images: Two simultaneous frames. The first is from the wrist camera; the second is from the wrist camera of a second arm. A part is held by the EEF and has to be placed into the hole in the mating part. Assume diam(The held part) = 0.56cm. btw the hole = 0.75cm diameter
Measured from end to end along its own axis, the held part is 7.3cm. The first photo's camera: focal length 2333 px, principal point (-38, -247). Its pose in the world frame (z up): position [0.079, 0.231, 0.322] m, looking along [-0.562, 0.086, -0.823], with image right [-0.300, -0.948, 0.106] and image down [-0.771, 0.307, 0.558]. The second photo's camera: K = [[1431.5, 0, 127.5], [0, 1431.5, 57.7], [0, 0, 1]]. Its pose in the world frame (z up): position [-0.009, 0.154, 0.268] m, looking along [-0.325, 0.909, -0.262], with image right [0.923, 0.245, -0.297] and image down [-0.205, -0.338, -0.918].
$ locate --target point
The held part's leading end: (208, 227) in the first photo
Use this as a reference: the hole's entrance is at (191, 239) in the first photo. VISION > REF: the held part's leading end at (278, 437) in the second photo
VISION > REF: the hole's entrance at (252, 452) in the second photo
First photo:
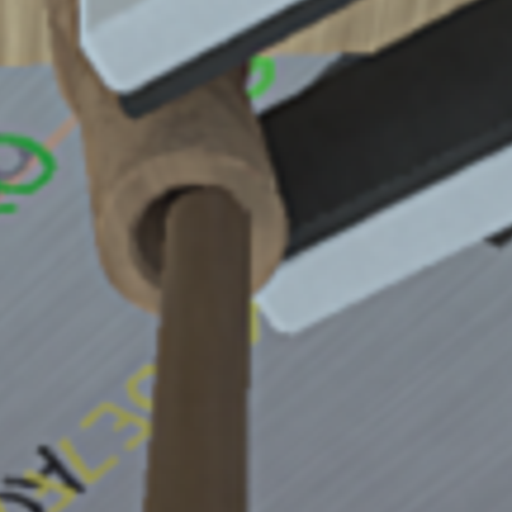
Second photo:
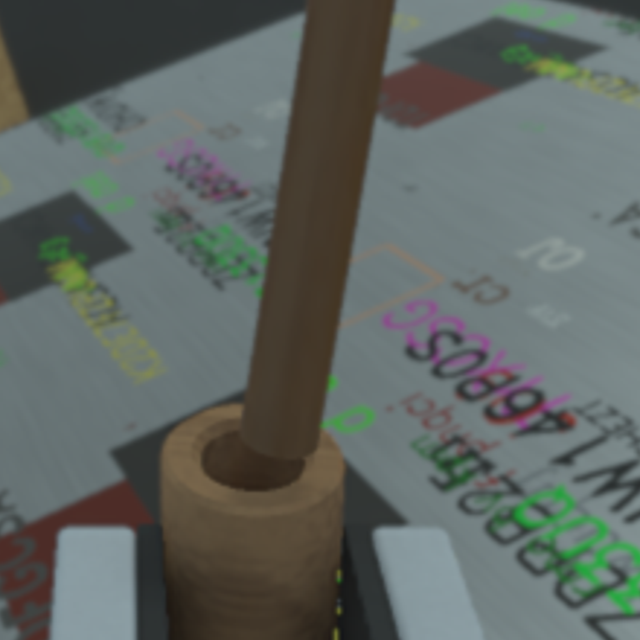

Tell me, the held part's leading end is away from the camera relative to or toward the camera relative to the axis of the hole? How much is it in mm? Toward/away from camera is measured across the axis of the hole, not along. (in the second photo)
1.7 mm toward
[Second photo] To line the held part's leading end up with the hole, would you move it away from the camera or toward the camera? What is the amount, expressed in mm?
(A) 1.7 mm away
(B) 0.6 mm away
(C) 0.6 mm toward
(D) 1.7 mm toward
A
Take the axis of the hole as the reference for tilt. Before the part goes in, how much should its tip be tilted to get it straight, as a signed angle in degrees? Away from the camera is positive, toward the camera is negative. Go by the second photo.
+5°
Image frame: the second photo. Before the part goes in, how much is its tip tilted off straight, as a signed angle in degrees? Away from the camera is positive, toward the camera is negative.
-5°
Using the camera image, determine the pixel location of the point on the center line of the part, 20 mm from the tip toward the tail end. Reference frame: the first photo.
(201, 376)
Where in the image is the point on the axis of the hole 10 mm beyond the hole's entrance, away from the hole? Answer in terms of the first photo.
(208, 318)
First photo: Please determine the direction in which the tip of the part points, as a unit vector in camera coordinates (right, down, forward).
[0.12, -0.24, 0.96]
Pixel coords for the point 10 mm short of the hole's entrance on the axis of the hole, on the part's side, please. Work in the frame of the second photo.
(255, 331)
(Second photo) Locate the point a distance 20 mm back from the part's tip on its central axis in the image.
(323, 169)
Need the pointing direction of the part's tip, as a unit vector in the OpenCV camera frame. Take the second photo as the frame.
[-0.12, 0.95, 0.27]
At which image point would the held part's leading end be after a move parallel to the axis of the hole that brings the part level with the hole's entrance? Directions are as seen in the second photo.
(277, 468)
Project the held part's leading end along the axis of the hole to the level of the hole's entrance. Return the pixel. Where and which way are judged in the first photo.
(203, 207)
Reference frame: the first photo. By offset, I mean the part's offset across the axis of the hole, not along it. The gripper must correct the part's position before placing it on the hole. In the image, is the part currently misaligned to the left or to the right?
To the right
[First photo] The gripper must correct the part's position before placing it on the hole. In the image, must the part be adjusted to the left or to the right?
To the left
